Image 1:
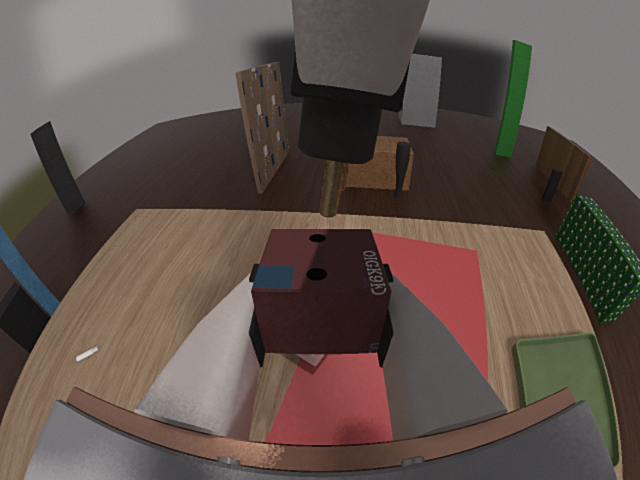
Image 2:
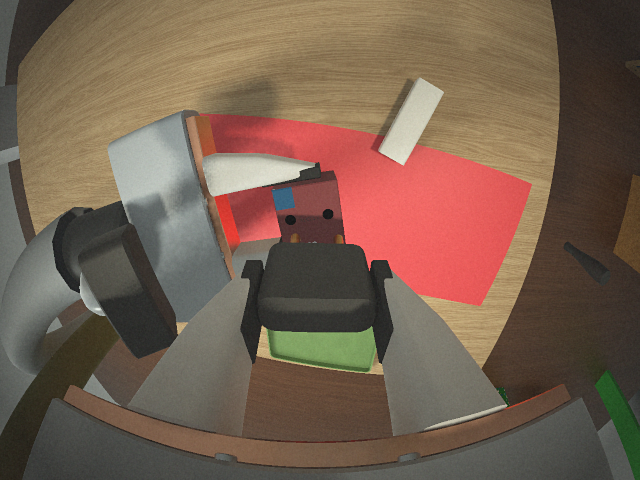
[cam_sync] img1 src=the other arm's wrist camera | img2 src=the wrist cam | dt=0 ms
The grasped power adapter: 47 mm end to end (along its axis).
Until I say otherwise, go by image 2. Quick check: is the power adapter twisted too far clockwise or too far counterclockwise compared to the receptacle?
clockwise
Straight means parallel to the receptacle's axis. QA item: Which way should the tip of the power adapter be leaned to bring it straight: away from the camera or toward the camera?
The tip should be leaned 7° away from the camera.
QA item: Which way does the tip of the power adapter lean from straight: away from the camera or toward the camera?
The tip leans 7° toward the camera.
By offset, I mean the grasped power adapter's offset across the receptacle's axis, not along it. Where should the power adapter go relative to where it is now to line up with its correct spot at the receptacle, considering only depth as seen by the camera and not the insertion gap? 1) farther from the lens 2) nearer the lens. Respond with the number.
2
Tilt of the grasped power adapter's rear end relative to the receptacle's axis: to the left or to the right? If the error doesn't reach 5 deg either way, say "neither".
neither
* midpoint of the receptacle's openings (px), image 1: [317, 254]
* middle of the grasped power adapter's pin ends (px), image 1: [333, 200]
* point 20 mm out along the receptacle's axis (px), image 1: [316, 189]
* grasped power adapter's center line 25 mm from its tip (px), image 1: [347, 109]
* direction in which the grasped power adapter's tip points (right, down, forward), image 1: [-0.12, 0.84, 0.53]
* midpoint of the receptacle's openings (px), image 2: [309, 217]
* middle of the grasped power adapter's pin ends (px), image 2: [316, 237]
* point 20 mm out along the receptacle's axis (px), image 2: [308, 233]
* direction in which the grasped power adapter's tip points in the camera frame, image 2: [-0.01, -0.53, 0.84]
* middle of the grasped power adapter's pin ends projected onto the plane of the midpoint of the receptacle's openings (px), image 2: [316, 224]
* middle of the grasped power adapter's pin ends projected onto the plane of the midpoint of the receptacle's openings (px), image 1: [332, 248]
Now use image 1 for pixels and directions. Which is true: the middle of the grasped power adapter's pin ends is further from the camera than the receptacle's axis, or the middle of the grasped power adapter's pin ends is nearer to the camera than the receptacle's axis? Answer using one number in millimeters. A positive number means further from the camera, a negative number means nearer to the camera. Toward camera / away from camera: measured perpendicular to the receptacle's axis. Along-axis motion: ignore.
3
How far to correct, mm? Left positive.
5 mm
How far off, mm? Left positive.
-5 mm
